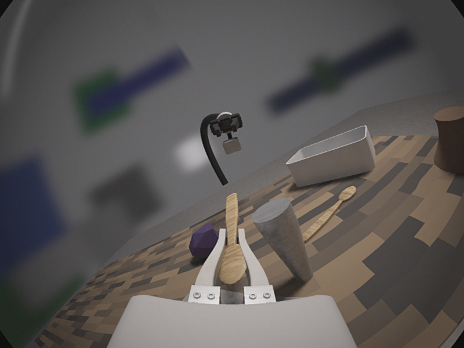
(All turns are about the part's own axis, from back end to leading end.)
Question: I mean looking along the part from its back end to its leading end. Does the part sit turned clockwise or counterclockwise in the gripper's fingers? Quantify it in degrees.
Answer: counterclockwise, 32°
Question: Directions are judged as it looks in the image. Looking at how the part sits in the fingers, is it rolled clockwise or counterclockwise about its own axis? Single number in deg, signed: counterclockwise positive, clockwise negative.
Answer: 32
